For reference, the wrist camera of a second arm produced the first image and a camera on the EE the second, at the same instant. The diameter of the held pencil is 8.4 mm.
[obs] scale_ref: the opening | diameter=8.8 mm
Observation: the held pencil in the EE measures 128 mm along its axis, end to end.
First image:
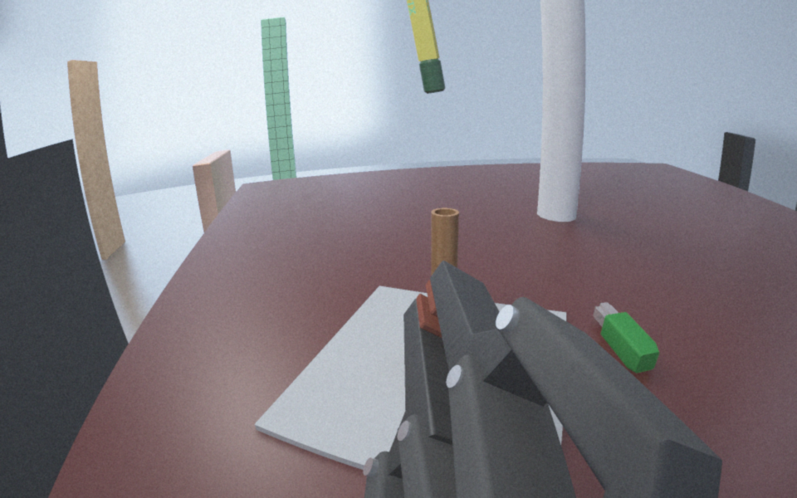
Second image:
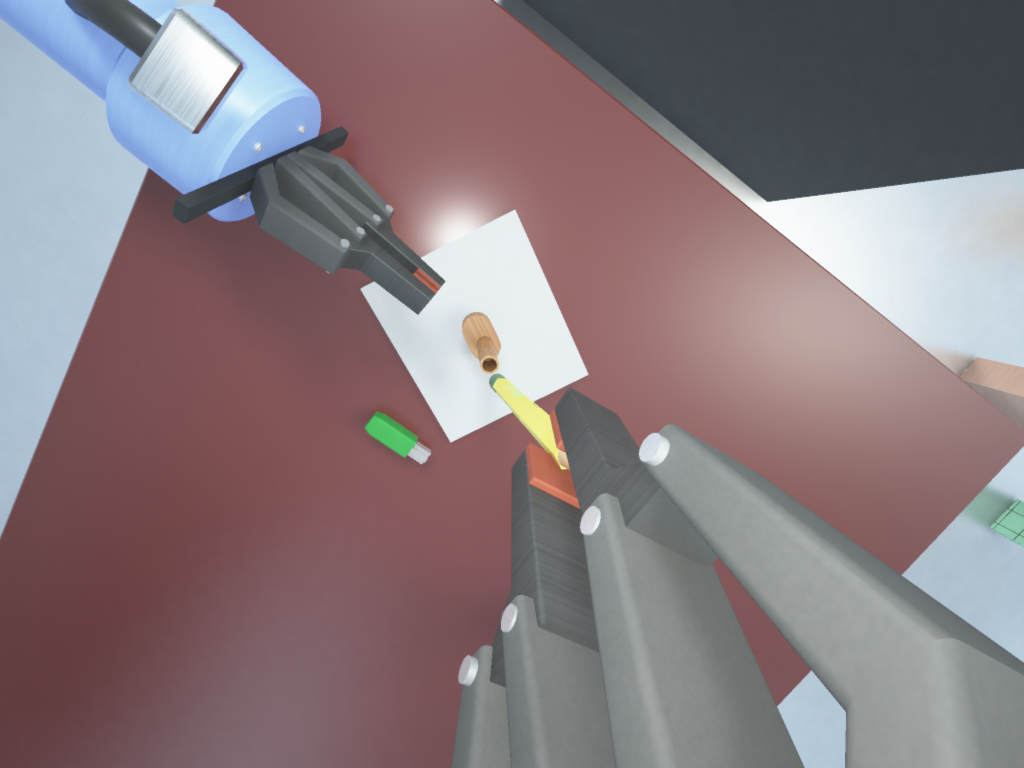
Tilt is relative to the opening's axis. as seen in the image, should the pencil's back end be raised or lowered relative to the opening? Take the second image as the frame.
it should be lowered.

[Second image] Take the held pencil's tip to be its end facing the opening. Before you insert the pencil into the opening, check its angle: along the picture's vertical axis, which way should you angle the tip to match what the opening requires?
Up

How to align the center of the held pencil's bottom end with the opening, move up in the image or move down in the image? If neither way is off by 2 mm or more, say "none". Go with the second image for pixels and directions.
down

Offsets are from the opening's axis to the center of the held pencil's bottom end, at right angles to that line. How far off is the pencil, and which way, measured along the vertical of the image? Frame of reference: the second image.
4.5 mm toward the top

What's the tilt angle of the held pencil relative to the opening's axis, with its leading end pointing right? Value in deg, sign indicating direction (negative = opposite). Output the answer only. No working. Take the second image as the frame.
-6

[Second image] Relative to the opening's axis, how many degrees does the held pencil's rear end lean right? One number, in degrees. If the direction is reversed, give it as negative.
6
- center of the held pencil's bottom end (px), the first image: (435, 92)
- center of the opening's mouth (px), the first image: (445, 212)
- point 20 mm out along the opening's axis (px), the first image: (445, 164)
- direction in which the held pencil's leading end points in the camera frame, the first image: [0.18, 0.90, 0.39]
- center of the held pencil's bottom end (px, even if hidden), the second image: (497, 381)
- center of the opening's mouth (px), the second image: (489, 364)
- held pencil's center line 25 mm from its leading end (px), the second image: (506, 391)
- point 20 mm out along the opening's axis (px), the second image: (491, 374)
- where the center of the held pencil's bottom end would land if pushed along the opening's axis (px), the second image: (490, 357)
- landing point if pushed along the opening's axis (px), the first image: (436, 214)
